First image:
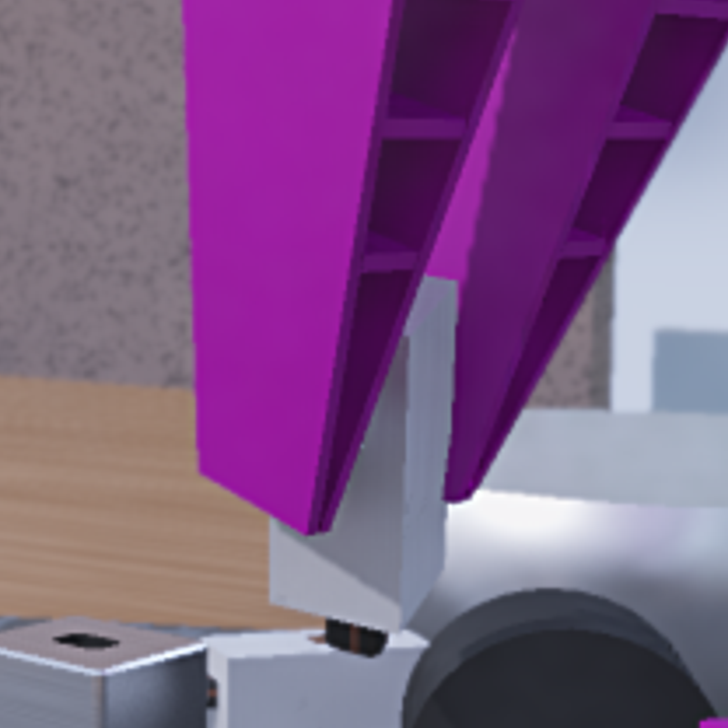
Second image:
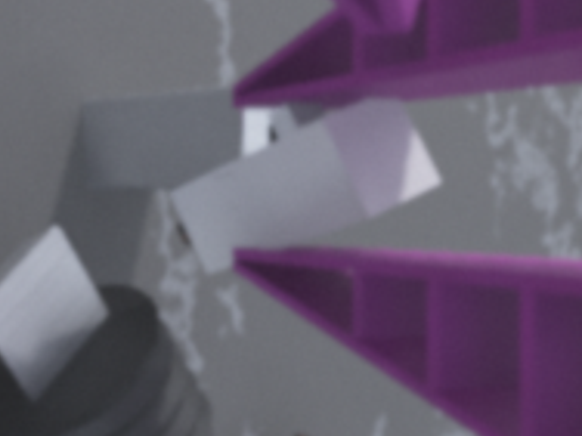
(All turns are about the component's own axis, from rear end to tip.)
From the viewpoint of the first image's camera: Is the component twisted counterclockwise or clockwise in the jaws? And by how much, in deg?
counterclockwise, 19°
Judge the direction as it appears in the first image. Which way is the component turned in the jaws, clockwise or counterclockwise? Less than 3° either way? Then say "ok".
counterclockwise
